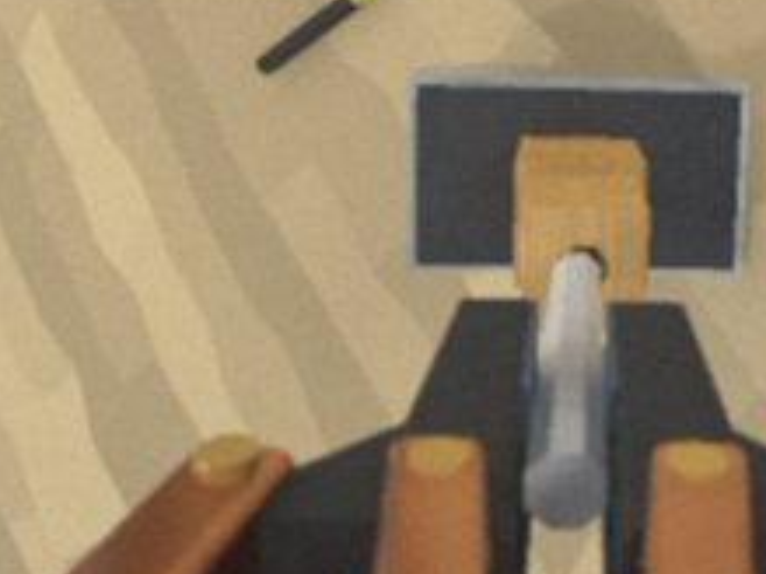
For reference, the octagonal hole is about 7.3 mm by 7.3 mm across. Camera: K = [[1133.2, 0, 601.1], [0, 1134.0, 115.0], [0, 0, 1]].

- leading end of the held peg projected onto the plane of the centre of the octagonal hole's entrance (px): (576, 271)

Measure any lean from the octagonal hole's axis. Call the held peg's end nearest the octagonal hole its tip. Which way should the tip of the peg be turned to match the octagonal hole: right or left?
Left

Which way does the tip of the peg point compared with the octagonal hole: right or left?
Right
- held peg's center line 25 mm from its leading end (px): (574, 321)
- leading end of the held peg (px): (576, 275)
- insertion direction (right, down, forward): [-0.04, -0.12, 0.99]

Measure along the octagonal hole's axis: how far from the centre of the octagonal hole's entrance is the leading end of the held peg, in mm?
Hard to tell from nearly end-on: about 0 to 11 mm. A side view would settle it.
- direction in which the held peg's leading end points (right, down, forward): [-0.01, -0.09, 1.00]

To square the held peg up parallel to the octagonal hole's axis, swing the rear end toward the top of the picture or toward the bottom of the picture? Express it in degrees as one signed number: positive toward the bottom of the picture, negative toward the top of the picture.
1.4

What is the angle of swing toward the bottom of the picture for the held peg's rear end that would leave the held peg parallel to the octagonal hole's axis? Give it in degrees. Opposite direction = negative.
1.4
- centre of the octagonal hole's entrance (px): (584, 270)
